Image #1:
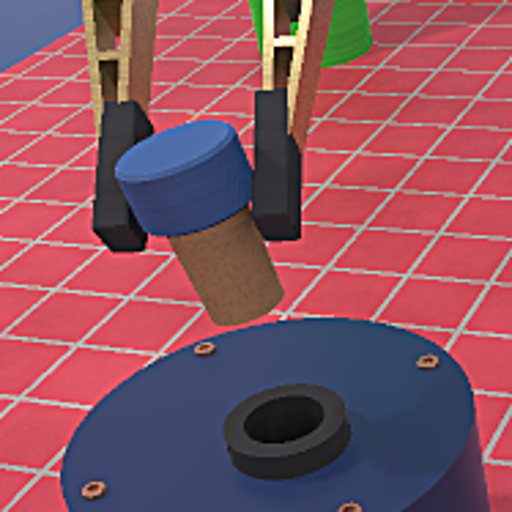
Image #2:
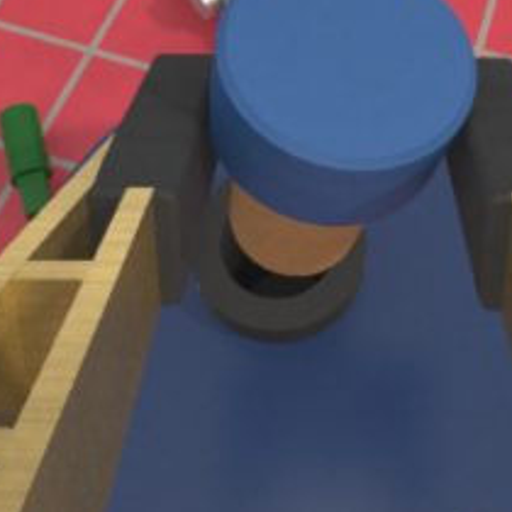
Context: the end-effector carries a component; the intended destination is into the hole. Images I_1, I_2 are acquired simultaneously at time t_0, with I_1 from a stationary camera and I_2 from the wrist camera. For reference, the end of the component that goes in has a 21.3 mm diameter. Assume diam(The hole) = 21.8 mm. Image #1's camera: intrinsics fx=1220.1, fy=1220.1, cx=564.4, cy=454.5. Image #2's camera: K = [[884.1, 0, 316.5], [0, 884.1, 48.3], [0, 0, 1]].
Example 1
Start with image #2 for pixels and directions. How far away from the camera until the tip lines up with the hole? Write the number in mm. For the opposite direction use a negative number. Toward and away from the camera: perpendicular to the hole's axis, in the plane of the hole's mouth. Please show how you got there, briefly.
Image #2: tip at (294, 213), hole at (278, 241)
Image #1: tip at (247, 304), hole at (284, 419)
Let g be the gap along the axis, d the offset away from image #2's camera, and s the offset to the right in image #2
s ≈ 3.2 mm
In image #2 it looks 3.9 mm out along the axis: 0.39 g + 0.92 d - 0.02 s = 3.9
In image #1 it looks 30.8 mm out along the axis: 0.83 g - 0.55 d + 0.1 s = 30.8
Solving: g = 30.9 mm, d = -8.8 mm
=> +8.8
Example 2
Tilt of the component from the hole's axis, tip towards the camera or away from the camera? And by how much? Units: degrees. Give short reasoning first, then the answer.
Tip at (294, 213)
30 mm back along its center line: (328, 112)
If it were straight, that would be at (287, 110)
The difference has a component of 4.3 px towards the camera
At about 6.9 px/mm, that's 4.3 / 6.9 = 0.6 mm
Its top leans asin(0.6 / 30) = 1° that way, so its tip points away from the camera
=> Away, 1°
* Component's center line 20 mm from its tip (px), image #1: (215, 236)
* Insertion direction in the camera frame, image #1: [0.07, 0.79, 0.61]
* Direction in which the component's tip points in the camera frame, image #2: [-0.16, 0.57, 0.81]
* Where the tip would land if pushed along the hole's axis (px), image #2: (299, 285)
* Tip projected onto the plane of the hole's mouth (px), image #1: (274, 402)
